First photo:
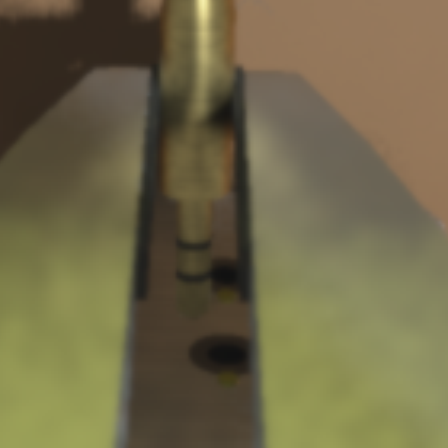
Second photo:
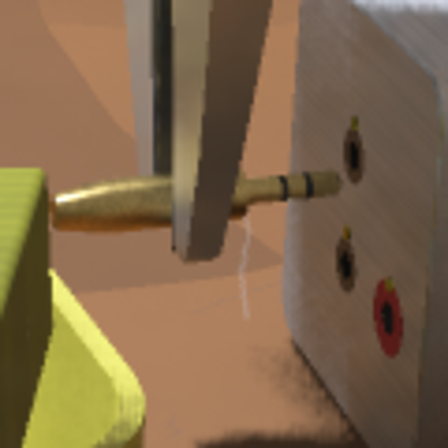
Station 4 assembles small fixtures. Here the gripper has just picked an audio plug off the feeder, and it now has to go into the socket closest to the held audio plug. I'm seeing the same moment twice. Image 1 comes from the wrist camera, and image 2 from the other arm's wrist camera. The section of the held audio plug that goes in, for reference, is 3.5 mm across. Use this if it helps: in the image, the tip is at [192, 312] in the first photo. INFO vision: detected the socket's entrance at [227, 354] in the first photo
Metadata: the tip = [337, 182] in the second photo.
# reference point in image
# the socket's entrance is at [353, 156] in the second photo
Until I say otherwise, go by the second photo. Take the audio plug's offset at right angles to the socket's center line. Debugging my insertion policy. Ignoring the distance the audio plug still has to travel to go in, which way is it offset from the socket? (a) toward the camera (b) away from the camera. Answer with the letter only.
a
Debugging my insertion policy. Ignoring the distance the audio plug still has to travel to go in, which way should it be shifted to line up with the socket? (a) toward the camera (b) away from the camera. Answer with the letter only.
b
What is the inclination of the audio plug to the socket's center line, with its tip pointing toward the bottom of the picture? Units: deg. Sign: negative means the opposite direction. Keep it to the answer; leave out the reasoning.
-1
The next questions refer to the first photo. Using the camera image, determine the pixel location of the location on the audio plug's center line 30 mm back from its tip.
[197, 30]
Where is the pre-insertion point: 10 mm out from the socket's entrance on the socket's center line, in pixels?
[233, 266]
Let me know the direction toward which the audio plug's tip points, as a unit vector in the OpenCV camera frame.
[-0.03, 0.92, 0.38]
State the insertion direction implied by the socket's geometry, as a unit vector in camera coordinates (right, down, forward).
[-0.06, 0.92, 0.39]
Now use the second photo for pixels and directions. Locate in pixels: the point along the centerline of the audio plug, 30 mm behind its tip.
[122, 205]
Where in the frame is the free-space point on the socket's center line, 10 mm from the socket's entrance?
[284, 161]
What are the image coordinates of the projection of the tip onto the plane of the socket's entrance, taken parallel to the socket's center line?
[362, 180]
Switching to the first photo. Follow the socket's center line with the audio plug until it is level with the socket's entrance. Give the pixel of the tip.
[190, 342]
